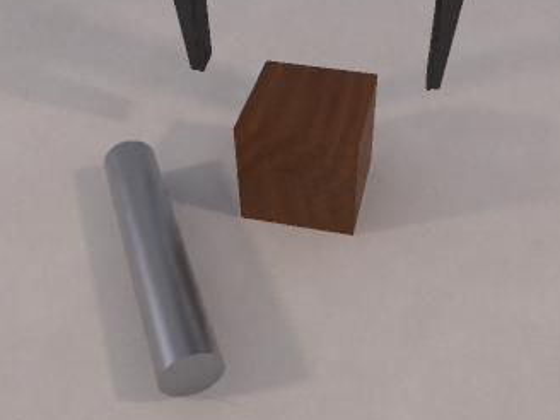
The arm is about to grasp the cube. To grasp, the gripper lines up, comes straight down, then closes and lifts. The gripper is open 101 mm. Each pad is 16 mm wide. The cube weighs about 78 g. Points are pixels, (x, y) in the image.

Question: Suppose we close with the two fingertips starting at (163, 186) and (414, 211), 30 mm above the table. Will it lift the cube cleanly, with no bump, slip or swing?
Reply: No.
